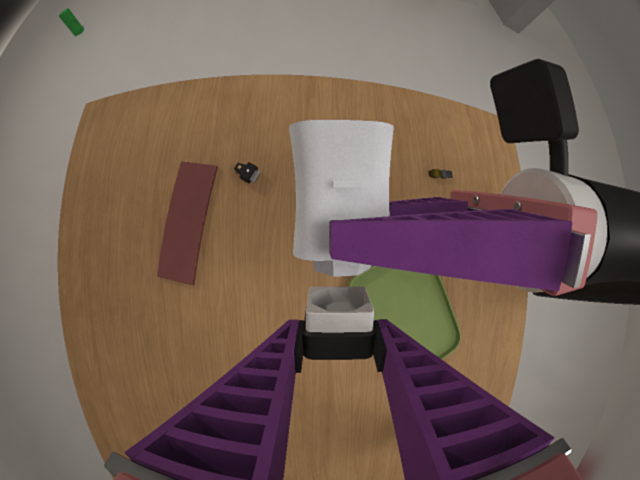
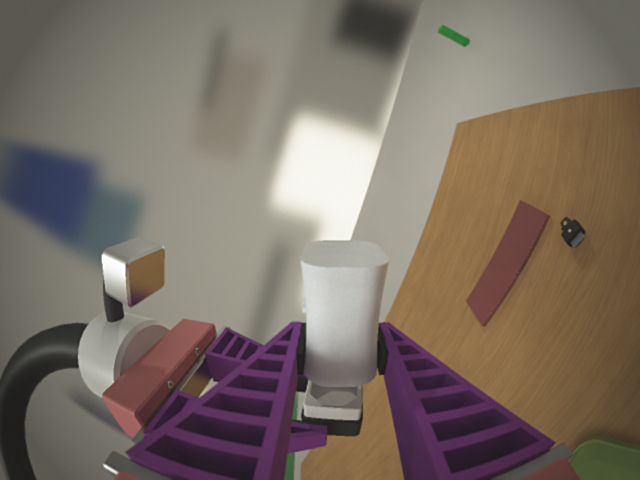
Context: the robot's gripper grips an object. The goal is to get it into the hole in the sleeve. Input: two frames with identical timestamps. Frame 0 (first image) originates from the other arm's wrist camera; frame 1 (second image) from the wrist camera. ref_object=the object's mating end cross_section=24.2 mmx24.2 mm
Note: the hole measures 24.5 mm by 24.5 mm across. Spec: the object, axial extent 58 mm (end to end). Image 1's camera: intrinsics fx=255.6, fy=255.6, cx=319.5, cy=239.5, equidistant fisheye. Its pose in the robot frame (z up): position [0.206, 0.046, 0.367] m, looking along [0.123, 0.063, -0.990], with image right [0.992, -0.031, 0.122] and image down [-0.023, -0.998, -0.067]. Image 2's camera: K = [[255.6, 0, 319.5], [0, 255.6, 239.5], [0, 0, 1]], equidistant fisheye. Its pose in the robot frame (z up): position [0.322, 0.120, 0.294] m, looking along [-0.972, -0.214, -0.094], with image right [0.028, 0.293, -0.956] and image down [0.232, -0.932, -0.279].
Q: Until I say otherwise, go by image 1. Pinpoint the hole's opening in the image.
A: [338, 298]
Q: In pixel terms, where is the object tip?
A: [341, 266]
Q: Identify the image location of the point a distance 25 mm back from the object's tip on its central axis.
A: [341, 208]
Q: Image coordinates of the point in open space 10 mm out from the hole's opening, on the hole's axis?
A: [339, 277]
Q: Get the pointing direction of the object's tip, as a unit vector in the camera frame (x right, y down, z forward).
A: [0.02, 0.97, 0.24]
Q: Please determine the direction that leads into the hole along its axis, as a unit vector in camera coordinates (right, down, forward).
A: [0.00, 0.98, 0.22]
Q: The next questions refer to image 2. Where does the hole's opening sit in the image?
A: [334, 388]
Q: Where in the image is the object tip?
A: [339, 369]
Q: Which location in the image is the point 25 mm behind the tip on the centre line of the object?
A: [341, 325]
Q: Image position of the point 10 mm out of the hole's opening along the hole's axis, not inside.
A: [335, 374]
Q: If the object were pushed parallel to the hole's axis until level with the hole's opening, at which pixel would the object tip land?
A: [337, 389]
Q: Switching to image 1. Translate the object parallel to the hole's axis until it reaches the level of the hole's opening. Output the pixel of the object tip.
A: [340, 296]
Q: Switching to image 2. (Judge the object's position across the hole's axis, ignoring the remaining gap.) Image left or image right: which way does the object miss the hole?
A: Image right
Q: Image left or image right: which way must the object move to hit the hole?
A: Image left
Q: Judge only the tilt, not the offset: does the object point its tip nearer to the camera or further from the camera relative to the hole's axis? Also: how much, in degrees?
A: 1° nearer
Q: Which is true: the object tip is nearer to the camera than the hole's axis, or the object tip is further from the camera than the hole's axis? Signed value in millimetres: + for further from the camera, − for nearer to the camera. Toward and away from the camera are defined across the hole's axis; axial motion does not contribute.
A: -0.9
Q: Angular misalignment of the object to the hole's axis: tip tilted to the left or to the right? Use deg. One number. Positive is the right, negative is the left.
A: 1
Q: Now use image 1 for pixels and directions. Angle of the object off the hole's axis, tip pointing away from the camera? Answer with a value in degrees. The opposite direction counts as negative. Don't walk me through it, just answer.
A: 1
